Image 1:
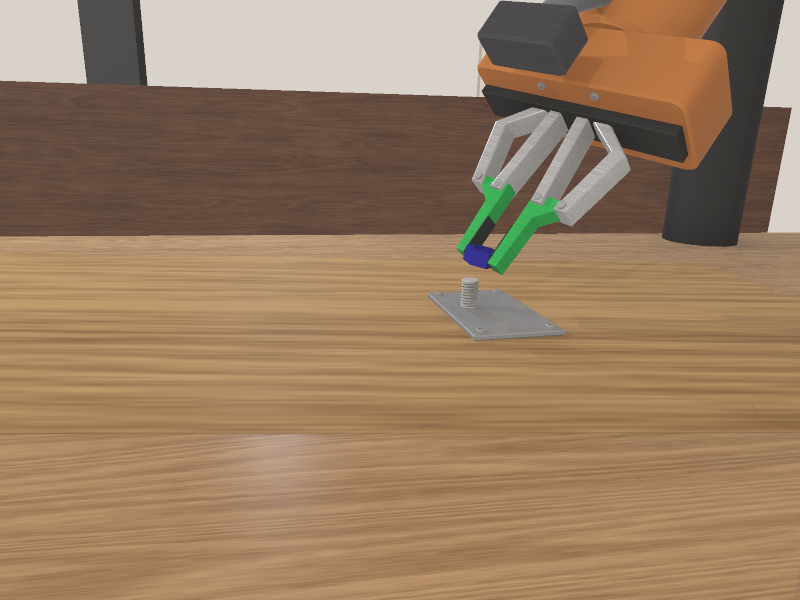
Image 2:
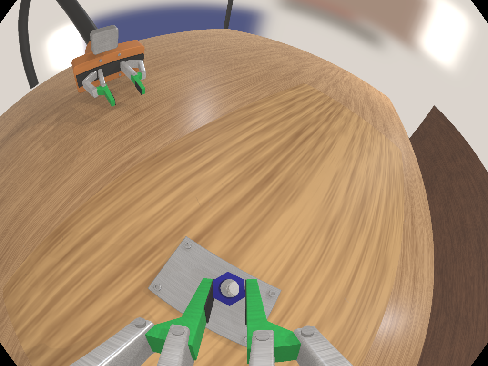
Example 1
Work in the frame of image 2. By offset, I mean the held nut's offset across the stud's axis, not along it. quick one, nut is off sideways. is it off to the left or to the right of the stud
to the left
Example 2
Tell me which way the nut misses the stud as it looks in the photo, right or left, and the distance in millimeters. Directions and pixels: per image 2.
Left, 5.1 millimeters
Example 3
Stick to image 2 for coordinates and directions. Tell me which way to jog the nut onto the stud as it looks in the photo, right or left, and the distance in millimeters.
Right, 5.1 millimeters
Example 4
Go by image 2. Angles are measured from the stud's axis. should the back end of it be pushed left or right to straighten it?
right
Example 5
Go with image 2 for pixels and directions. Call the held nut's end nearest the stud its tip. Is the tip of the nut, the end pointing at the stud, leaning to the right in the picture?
Yes
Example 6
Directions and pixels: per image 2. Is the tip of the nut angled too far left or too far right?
Too far right
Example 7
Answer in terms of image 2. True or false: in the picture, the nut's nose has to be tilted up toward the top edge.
False
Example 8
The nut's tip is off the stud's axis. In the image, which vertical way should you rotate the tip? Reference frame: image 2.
Down
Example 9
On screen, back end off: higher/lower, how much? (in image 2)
Lower, 5°
